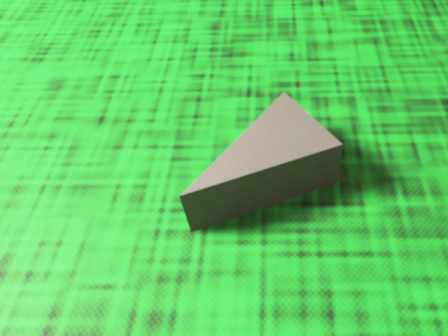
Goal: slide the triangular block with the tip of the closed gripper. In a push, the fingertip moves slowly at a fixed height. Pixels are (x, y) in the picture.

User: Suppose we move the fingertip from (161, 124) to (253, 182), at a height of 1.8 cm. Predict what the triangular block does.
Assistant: It slides, and turns counterclockwise by about 55° (seen from above).
